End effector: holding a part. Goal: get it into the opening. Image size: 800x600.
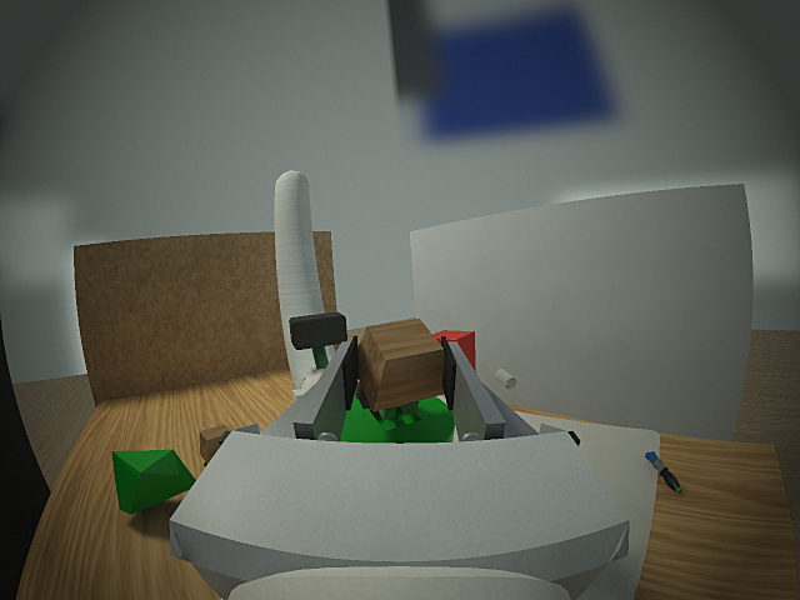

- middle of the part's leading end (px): (393, 404)
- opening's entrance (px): (394, 414)
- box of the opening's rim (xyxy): [370, 401, 419, 430]
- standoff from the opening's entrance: 5.6 mm
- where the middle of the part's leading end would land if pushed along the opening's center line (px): (393, 412)
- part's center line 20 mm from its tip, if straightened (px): (393, 371)
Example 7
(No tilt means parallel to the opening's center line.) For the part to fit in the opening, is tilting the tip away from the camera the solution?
No
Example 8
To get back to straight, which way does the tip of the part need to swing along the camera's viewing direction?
Toward the camera
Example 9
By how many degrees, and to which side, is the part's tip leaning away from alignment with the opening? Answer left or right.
6 degrees, left
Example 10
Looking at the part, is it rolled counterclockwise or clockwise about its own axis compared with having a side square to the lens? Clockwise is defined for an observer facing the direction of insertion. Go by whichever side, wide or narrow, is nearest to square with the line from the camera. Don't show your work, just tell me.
counterclockwise
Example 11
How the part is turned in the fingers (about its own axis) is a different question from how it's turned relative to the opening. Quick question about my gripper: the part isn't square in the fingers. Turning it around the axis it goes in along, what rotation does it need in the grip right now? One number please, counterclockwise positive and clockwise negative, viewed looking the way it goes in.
-23°
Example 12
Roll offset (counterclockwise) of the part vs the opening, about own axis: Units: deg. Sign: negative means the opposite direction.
-3
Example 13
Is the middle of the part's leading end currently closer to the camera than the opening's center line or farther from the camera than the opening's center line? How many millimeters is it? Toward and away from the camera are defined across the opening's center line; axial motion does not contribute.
1.8 mm farther
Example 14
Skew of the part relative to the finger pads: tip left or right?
left
